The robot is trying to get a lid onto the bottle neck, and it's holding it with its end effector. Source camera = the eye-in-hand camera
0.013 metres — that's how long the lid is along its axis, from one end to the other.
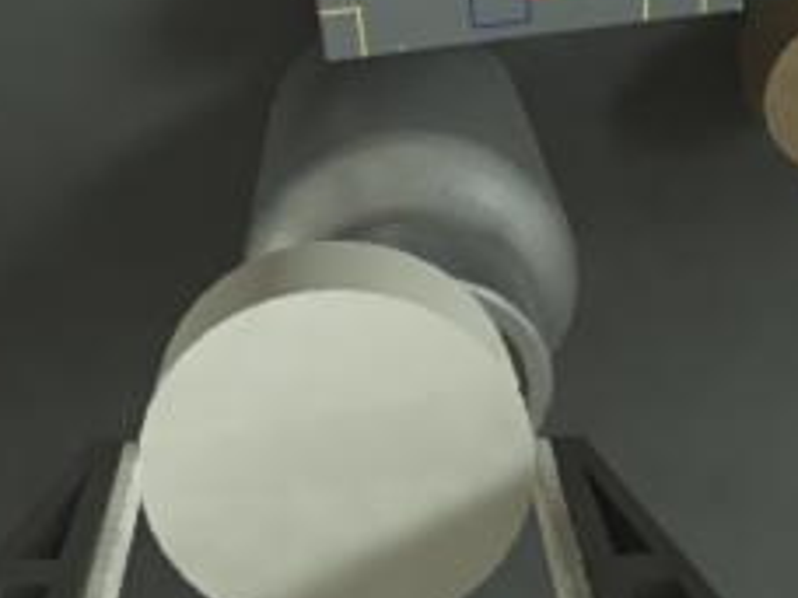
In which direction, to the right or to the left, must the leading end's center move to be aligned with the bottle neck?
right
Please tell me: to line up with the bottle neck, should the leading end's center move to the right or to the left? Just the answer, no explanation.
right
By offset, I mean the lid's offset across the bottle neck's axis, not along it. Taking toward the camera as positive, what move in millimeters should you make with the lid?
-16.2 mm
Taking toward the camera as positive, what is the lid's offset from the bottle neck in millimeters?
16.2 mm
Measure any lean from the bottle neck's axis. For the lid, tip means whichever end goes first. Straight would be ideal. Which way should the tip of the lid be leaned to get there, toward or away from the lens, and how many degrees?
Toward the lens, 7°
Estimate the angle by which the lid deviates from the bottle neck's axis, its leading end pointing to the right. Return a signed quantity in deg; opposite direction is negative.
-1
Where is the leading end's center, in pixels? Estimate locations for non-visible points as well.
(336,405)
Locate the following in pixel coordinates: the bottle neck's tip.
(419,393)
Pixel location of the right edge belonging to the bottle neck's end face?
(548,390)
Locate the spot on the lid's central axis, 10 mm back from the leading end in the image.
(337,456)
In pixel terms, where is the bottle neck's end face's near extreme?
(417,283)
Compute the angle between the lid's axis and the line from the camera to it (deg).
33
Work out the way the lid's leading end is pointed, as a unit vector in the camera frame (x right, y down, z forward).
[-0.01, -0.23, 0.97]
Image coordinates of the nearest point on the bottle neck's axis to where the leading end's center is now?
(429,507)
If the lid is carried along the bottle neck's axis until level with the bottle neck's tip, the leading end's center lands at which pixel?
(339,301)
